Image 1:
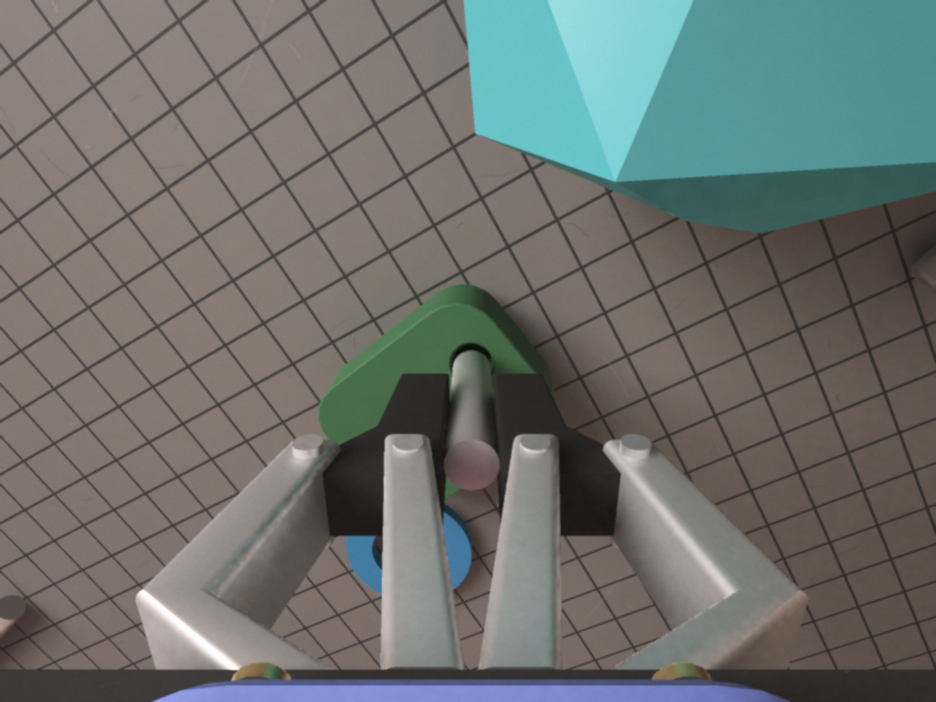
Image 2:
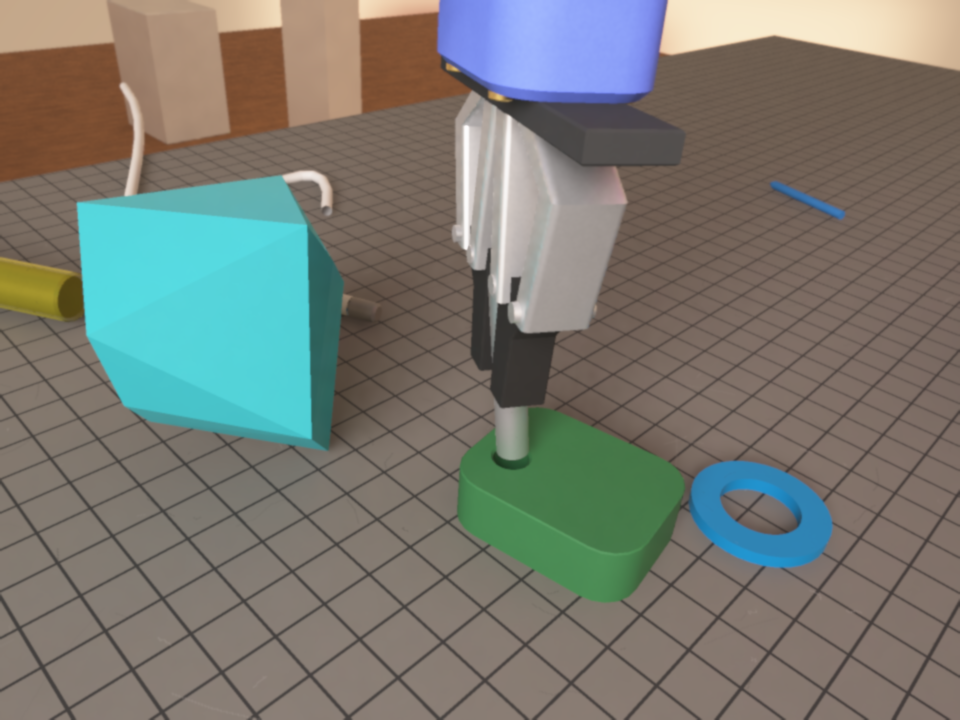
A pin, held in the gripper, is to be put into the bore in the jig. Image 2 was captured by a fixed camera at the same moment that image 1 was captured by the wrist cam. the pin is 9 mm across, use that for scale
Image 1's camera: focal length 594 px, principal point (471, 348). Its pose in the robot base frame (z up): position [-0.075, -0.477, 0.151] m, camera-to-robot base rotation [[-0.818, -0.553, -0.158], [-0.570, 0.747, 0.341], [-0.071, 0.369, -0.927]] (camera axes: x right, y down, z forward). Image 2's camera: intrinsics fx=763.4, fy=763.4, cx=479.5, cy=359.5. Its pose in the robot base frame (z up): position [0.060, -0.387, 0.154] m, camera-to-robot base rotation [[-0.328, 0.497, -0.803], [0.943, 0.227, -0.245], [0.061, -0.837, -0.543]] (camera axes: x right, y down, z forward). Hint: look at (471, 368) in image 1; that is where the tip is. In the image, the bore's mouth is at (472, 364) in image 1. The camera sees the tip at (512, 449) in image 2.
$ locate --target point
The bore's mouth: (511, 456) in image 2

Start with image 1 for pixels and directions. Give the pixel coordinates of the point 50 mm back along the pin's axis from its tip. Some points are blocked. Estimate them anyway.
(471, 465)
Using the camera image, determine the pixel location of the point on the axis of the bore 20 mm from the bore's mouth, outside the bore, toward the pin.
(465, 400)
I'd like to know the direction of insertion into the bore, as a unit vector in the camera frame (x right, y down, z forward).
[0.07, -0.37, 0.93]
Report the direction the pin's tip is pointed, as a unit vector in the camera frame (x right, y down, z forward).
[0.00, -0.28, 0.96]
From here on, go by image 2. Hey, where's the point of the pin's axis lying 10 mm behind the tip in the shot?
(511, 420)
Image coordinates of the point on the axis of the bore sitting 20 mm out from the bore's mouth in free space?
(517, 397)
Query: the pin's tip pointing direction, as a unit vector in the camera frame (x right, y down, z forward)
[0.05, 0.86, 0.51]
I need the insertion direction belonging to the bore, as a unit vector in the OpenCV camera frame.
[-0.06, 0.84, 0.54]
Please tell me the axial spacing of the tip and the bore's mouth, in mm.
2.2 mm
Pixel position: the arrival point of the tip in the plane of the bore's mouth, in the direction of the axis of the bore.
(512, 455)
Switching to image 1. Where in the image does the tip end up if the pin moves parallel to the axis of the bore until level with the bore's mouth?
(472, 364)
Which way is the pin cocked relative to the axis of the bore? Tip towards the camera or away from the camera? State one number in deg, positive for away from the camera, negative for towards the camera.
+6
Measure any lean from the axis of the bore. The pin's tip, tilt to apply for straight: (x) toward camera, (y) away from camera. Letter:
x
